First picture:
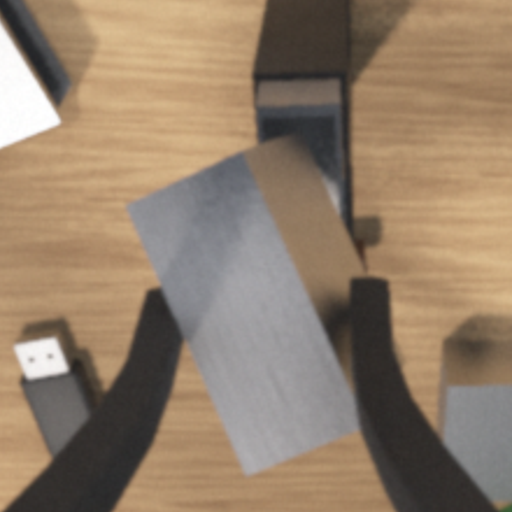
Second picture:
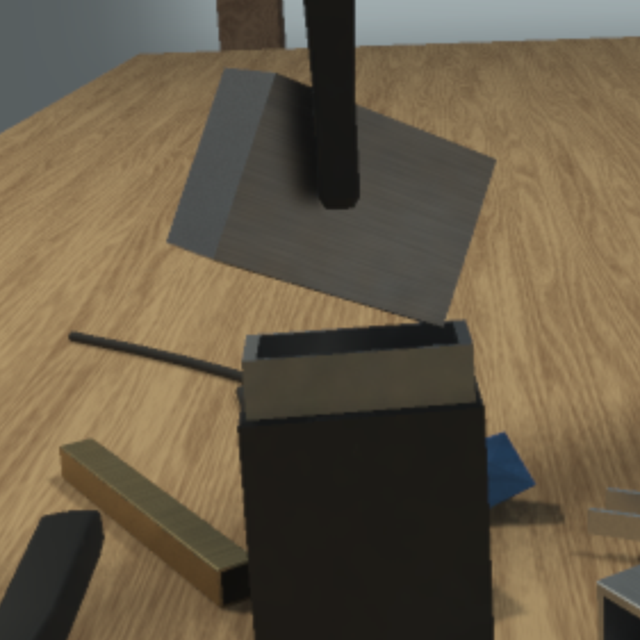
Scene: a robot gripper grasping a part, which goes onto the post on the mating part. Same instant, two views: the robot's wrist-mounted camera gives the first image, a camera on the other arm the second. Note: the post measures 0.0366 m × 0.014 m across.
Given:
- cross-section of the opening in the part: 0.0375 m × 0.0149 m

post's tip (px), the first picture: (303, 200)
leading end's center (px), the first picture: (302, 268)
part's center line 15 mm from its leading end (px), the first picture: (275, 289)
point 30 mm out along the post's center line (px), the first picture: (296, 304)
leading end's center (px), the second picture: (306, 286)
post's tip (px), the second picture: (357, 339)
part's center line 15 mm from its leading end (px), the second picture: (335, 198)
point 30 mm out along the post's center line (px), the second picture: (347, 159)
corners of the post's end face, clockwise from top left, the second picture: (246, 335), (465, 319), (473, 344), (241, 361)
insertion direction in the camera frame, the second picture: [0.02, 0.97, 0.22]
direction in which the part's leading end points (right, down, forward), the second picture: [-0.30, 0.95, -0.08]
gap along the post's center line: 9.5 mm
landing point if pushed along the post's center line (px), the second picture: (310, 342)
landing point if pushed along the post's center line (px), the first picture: (304, 237)
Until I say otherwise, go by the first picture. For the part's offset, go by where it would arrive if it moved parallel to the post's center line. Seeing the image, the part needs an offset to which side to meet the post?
The left
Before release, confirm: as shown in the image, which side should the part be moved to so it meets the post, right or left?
Left
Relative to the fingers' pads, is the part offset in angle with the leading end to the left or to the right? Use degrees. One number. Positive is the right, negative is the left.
13
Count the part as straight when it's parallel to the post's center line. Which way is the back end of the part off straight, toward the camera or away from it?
Toward the camera, by 21°.
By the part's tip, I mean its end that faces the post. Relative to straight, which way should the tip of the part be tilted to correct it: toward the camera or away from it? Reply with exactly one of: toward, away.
toward
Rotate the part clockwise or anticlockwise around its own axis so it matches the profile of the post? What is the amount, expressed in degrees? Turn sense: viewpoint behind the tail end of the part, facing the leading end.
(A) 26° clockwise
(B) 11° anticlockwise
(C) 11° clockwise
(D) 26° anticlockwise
A
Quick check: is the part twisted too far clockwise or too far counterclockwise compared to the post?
counterclockwise
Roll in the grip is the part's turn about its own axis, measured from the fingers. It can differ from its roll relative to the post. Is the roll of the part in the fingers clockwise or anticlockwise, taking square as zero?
anticlockwise
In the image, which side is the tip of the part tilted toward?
Right
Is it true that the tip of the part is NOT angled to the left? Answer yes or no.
yes
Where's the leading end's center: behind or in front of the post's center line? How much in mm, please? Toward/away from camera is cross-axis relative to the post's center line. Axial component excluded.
behind, 7.6 mm
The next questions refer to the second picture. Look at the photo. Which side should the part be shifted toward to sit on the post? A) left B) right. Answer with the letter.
B
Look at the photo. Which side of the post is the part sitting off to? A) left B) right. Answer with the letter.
A
